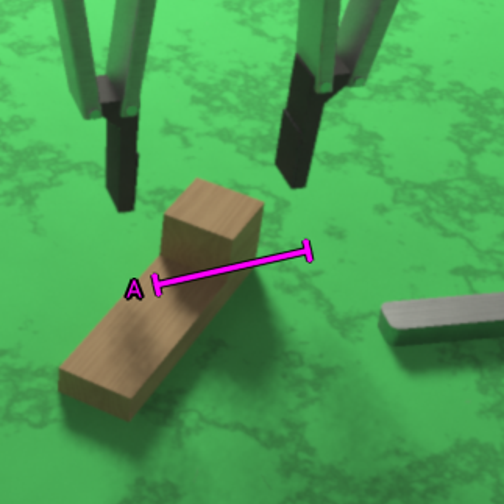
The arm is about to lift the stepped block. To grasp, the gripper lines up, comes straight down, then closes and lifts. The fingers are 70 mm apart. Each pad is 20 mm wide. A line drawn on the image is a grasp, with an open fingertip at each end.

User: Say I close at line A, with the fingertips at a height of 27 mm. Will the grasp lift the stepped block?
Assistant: No
